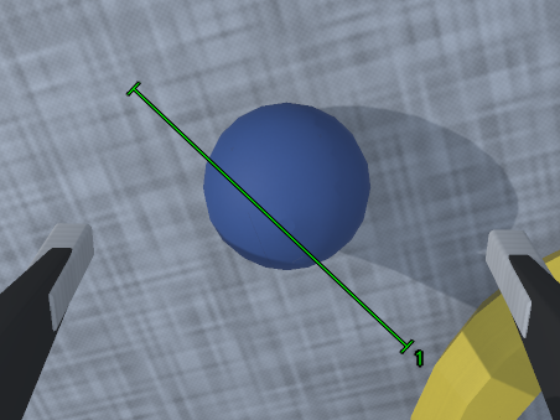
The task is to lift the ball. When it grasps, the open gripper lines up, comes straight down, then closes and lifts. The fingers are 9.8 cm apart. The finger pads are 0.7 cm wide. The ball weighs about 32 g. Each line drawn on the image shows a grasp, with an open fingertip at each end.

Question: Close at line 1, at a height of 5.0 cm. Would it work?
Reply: No.
